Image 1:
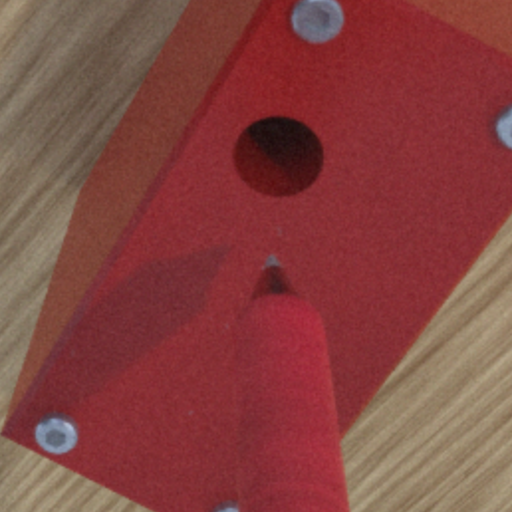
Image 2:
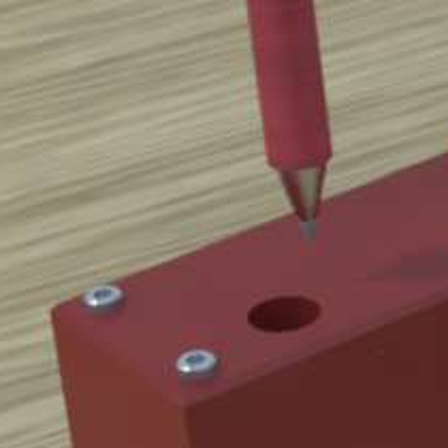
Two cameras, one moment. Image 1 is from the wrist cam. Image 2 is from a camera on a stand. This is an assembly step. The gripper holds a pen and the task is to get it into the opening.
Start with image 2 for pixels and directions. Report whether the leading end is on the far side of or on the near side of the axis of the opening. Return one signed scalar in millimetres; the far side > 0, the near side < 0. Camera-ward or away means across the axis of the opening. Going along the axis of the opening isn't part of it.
6
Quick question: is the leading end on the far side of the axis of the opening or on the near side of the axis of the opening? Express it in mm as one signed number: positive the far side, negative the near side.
6
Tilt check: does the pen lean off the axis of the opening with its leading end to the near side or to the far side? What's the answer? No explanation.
near side
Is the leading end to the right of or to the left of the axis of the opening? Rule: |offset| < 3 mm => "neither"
right
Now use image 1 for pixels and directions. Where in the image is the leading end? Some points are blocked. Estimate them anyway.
(271, 258)
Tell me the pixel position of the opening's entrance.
(278, 157)
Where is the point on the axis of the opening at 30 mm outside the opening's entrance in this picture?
(279, 330)
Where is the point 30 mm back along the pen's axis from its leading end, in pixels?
(292, 499)
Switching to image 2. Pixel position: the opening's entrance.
(284, 314)
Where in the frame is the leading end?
(310, 237)
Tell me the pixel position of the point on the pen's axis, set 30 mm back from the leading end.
(281, 17)
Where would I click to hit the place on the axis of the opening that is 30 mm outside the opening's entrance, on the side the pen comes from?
(256, 103)
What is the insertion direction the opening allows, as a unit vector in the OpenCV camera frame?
[0.13, 0.90, 0.42]
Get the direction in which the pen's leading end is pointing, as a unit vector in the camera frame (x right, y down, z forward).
[0.14, 0.93, 0.33]
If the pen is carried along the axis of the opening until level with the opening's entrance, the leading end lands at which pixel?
(316, 286)
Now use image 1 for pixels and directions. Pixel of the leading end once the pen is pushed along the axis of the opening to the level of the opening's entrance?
(271, 221)
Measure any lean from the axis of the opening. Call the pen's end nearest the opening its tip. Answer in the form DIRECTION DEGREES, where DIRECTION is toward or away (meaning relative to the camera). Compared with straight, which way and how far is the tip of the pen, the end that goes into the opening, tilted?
toward 5
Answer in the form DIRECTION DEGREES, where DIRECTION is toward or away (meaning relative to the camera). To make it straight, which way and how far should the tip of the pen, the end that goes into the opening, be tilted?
away 5
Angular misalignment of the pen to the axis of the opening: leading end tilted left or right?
left
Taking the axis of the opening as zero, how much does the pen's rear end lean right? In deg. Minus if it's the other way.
3
